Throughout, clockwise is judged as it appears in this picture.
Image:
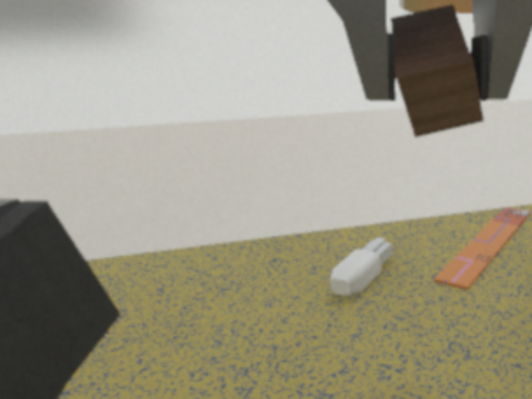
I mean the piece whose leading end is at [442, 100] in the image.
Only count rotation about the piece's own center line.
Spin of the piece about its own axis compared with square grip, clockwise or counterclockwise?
counterclockwise
